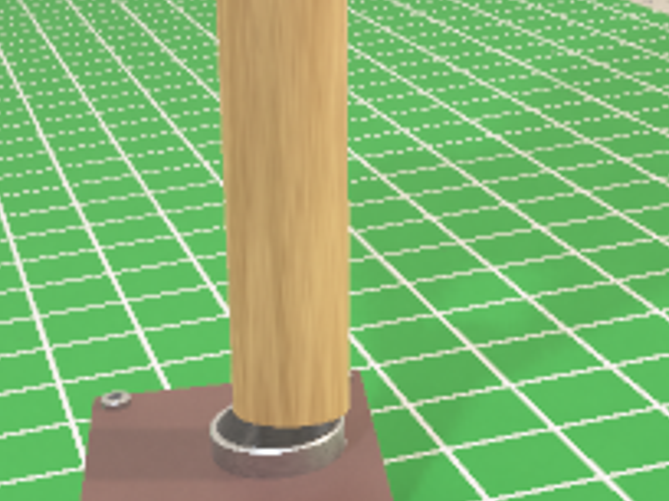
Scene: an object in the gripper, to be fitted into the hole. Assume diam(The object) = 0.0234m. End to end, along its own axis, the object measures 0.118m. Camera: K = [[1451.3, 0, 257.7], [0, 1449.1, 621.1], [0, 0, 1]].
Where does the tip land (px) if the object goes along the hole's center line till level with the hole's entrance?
(292, 424)

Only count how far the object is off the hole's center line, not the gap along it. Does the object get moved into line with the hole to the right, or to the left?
left

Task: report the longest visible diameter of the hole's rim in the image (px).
120

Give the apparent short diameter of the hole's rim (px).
51

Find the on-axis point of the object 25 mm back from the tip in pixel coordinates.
(288, 284)

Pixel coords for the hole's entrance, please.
(276, 421)

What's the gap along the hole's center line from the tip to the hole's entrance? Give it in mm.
3.7 mm

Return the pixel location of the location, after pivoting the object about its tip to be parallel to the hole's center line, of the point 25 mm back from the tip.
(280, 288)

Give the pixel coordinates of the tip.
(291, 407)

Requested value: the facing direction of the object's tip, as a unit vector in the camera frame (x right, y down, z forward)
[0.03, 0.89, 0.45]

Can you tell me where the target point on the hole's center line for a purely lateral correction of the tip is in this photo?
(274, 404)

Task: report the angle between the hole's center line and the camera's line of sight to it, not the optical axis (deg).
65.0

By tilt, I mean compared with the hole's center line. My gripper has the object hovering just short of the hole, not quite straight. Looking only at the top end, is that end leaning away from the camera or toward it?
Away from the camera.

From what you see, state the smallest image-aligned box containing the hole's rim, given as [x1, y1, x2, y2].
[216, 395, 336, 448]
